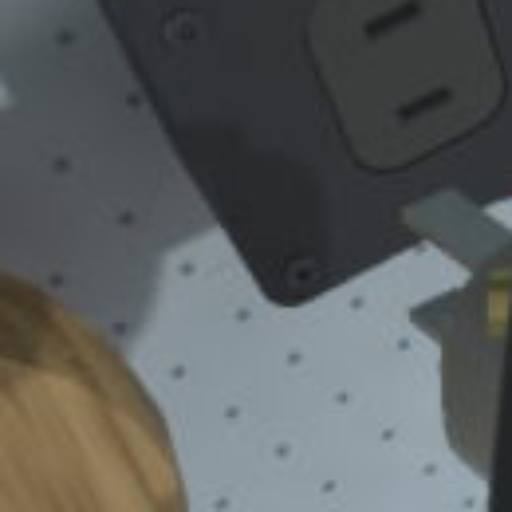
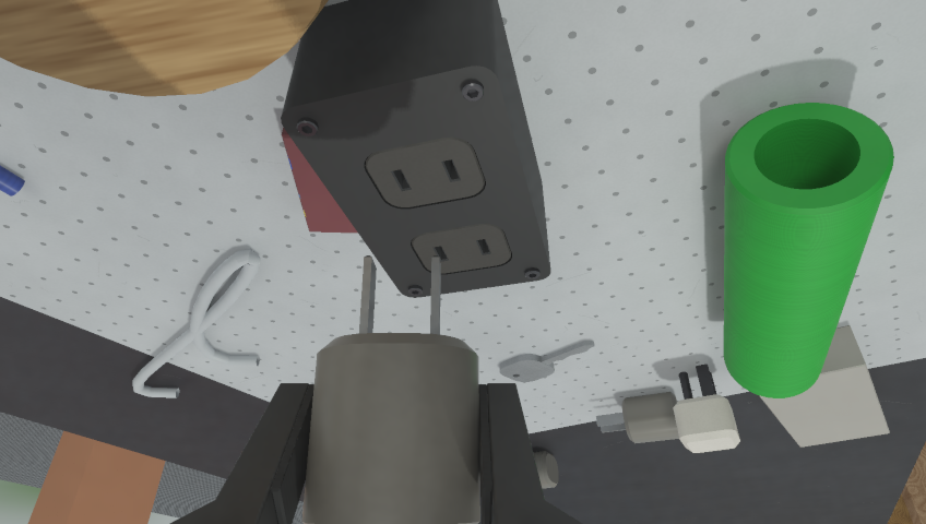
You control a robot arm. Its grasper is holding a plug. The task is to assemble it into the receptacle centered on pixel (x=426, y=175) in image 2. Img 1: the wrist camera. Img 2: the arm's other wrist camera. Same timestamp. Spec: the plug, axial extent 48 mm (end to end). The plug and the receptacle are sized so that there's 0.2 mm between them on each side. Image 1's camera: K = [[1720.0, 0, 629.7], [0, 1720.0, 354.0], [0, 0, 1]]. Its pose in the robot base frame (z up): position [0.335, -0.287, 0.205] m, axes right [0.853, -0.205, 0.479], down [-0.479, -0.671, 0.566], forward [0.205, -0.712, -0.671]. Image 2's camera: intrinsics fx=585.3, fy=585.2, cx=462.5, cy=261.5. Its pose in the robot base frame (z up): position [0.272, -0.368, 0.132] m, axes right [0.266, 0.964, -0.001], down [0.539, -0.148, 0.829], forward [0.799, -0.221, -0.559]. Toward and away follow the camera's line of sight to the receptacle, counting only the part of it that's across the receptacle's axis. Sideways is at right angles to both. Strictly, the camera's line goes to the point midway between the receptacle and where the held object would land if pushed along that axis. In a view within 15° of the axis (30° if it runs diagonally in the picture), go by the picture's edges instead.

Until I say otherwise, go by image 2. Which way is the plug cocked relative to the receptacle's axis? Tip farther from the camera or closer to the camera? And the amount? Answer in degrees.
closer, 13.0 deg
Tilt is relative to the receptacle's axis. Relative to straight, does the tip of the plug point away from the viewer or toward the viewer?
toward
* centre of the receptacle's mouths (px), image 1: [410, 63]
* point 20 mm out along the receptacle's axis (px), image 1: [480, 144]
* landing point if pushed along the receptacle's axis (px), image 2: [411, 138]
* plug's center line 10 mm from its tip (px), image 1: [487, 298]
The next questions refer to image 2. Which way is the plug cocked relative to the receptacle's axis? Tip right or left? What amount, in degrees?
left, 1.4 deg
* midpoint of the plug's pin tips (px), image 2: [403, 260]
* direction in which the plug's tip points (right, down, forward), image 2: [0.00, -0.93, 0.36]
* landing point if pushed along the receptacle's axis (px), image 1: [315, 105]
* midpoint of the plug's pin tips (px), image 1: [427, 253]
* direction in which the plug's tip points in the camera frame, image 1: [-0.66, -0.49, 0.57]
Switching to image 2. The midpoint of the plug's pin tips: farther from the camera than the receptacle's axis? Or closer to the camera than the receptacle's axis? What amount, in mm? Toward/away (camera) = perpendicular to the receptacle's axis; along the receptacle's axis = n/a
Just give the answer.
closer, 11.8 mm
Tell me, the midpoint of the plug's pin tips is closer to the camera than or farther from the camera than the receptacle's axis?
closer
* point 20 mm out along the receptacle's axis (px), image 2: [422, 243]
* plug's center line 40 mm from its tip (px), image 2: [394, 482]
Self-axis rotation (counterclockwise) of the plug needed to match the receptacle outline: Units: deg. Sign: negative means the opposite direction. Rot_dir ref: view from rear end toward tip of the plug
+15.4
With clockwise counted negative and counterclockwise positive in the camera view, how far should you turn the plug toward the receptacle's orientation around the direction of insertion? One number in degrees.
+15.4°
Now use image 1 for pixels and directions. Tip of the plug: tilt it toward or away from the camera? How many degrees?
Away, 6.5°
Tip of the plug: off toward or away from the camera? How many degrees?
Toward, 6.5°
